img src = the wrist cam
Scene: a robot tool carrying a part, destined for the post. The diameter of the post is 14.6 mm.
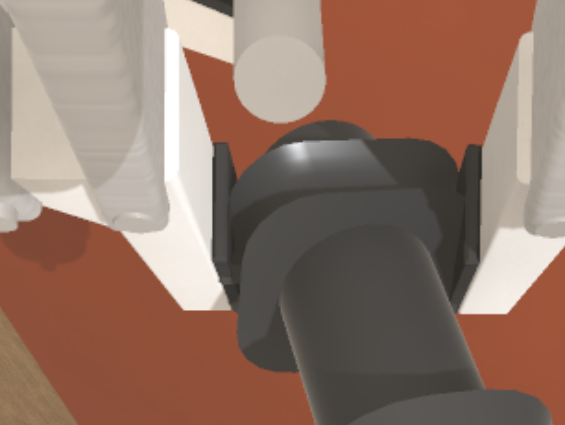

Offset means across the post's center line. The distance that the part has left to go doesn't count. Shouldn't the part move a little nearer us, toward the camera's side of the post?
Yes

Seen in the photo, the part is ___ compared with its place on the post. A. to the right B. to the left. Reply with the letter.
A

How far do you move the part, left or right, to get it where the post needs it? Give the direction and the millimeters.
5.1 mm left

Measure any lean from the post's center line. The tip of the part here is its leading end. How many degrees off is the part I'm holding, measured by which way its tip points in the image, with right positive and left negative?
-11°

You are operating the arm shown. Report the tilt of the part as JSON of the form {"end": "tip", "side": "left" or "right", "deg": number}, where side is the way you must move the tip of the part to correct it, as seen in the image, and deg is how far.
{"end": "tip", "side": "right", "deg": 11}
